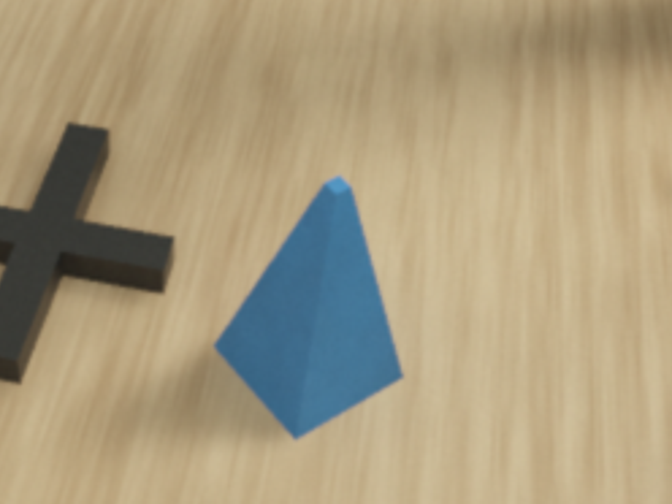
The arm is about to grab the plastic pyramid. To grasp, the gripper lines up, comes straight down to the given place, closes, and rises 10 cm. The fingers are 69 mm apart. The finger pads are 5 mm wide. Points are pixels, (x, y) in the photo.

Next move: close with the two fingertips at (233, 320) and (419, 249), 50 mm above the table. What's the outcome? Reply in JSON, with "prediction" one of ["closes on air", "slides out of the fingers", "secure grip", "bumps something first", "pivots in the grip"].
{"prediction": "secure grip"}
